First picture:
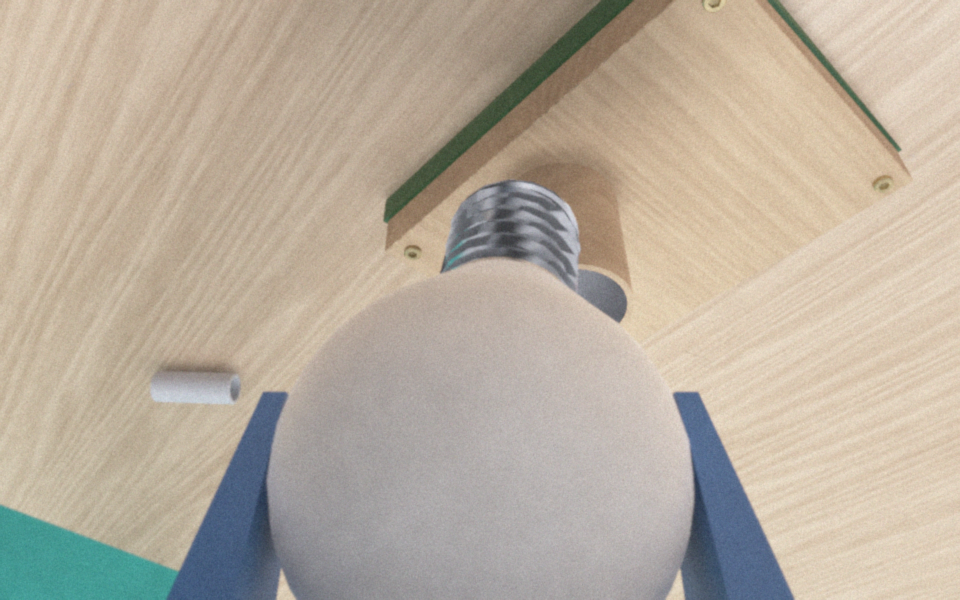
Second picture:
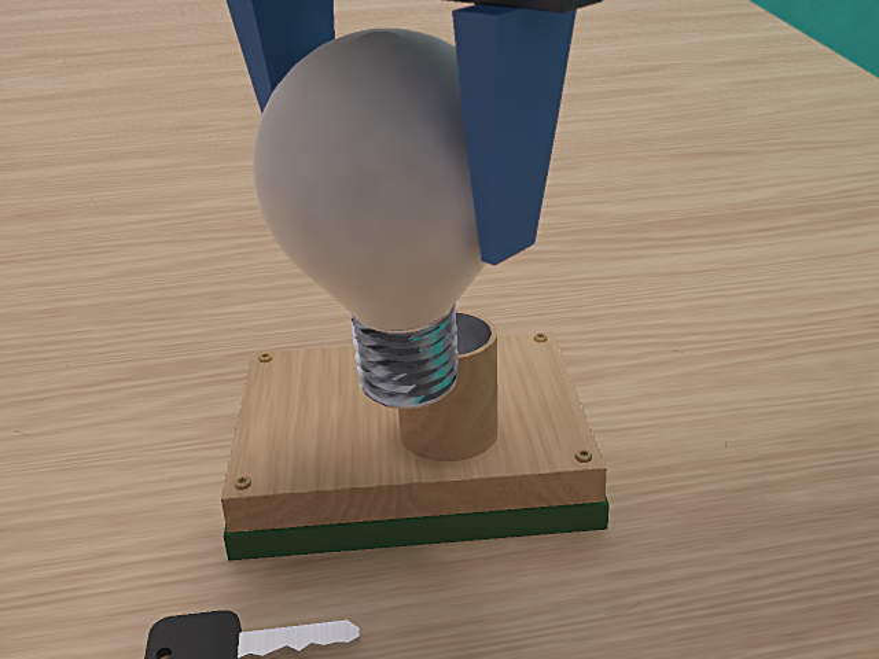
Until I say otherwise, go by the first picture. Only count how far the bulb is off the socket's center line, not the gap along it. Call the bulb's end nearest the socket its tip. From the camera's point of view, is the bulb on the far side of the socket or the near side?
The near side

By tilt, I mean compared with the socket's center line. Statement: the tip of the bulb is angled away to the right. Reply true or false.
true

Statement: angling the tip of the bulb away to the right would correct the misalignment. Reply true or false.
false

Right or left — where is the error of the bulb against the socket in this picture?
Left

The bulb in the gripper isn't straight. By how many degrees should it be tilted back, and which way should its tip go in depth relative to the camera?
9°, tip toward the camera

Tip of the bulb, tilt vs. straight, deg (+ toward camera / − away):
-9°

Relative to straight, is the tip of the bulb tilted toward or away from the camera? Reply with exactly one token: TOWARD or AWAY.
AWAY
